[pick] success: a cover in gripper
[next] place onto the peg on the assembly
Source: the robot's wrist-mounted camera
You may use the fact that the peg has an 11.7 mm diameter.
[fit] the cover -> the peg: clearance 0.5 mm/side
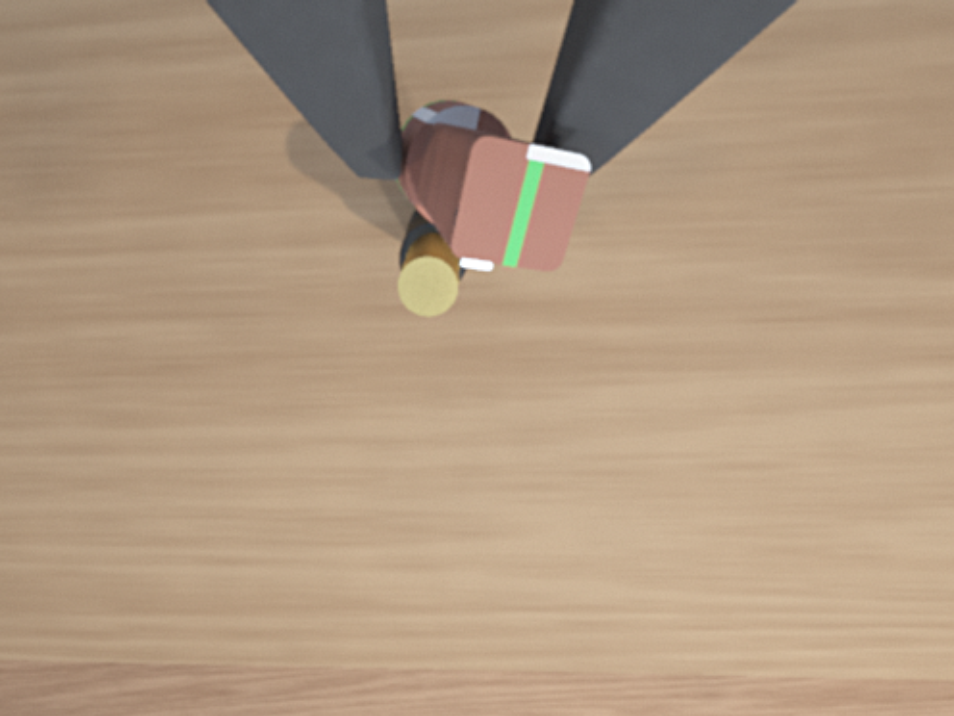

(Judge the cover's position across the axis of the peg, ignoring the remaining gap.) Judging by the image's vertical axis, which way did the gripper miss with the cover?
Up
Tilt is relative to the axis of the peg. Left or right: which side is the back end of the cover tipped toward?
Right
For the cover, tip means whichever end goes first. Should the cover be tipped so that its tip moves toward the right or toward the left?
Its tip should move toward the right.
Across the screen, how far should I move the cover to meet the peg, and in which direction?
3 mm to the left
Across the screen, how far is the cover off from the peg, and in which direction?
3 mm to the right
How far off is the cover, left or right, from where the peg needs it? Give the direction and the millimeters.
3 mm right
